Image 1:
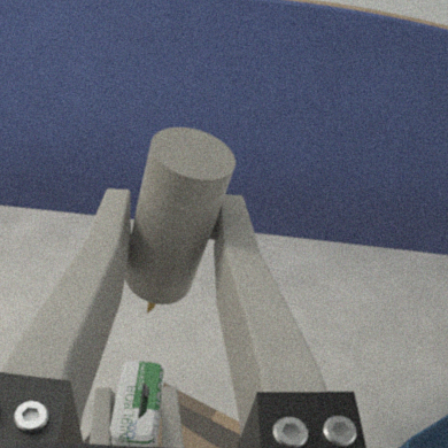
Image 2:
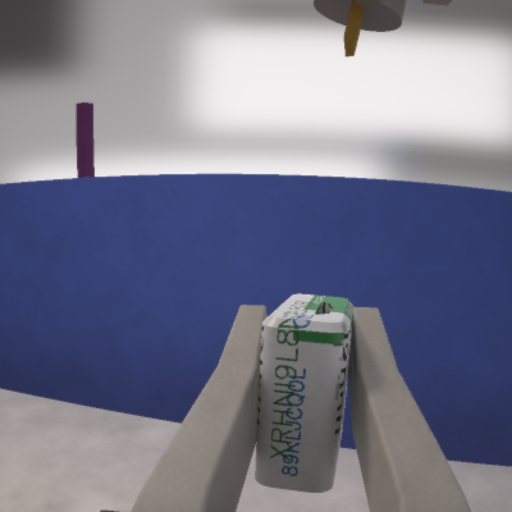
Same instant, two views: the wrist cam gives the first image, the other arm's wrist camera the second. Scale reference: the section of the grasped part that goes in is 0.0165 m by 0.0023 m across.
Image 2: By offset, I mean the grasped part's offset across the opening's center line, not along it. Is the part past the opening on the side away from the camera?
Yes
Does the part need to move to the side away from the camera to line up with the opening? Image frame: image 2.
No
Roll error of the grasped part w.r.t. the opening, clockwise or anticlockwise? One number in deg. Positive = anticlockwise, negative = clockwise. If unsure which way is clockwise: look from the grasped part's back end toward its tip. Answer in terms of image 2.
2.1
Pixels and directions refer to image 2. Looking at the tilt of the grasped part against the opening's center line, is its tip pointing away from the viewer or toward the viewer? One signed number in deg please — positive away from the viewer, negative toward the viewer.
3.1
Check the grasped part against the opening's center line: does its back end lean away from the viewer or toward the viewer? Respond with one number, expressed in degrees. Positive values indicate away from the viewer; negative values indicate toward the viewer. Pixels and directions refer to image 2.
-3.1
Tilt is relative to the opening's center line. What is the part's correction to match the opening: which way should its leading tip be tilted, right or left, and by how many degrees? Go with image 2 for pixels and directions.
Right, 10.2 degrees
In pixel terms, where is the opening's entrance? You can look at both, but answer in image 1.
(144, 400)
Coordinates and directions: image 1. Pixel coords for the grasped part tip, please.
(152, 294)
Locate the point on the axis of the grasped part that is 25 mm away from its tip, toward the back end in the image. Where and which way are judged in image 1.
(170, 233)
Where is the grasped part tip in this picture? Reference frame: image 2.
(349, 49)
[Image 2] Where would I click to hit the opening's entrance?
(325, 308)
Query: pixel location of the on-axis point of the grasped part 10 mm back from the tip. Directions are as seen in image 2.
(358, 10)
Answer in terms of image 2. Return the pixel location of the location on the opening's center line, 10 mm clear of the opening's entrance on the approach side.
(328, 264)
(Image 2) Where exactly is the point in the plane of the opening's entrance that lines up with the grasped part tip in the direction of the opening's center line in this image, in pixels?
(334, 308)
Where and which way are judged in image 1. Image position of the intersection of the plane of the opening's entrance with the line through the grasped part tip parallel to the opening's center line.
(149, 398)
